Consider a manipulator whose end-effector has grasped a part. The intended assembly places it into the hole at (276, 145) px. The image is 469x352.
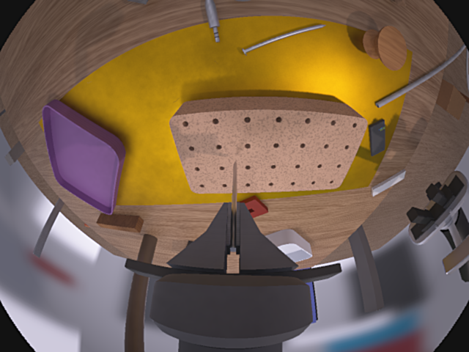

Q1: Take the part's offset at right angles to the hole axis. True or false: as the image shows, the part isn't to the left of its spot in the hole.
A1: False
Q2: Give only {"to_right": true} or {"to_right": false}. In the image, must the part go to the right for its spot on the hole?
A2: {"to_right": true}
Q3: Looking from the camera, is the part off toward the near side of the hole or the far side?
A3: Far side
